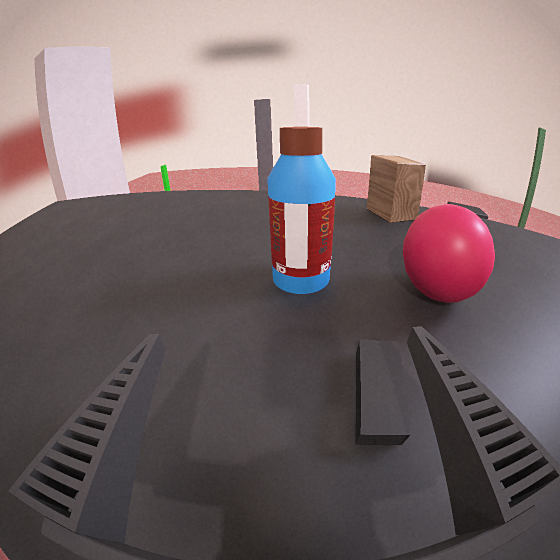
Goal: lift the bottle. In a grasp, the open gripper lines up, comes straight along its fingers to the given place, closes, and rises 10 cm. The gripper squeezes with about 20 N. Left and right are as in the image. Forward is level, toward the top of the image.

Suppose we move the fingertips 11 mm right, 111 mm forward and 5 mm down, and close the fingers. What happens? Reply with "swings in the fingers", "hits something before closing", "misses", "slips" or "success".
success
